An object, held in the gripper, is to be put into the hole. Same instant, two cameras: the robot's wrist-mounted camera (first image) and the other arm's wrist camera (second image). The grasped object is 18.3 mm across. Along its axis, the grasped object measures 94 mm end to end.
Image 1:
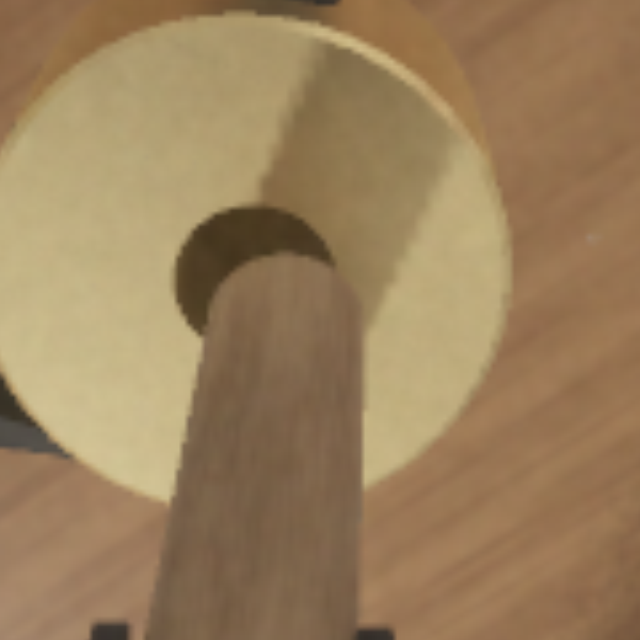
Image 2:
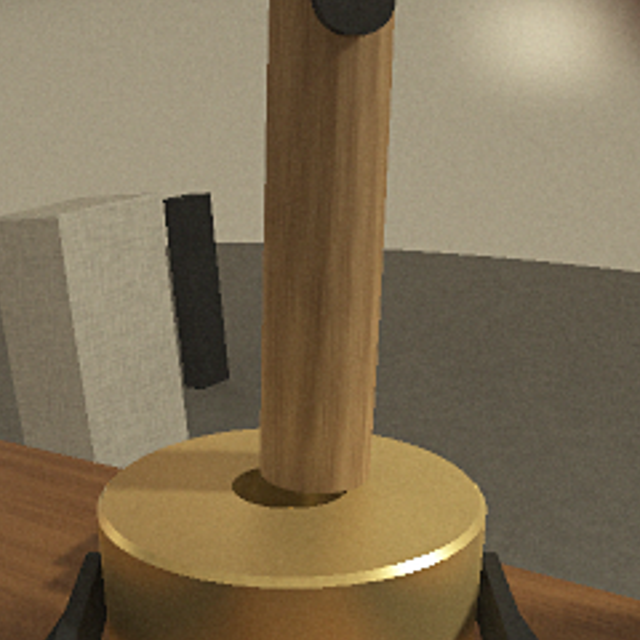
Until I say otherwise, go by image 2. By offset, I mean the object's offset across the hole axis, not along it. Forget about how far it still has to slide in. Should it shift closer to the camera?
Yes
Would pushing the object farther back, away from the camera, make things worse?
Yes
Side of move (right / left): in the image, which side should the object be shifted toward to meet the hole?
Left
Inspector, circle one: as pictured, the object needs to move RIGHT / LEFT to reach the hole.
Left
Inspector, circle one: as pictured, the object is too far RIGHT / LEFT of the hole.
Right
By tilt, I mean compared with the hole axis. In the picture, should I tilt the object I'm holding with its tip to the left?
No
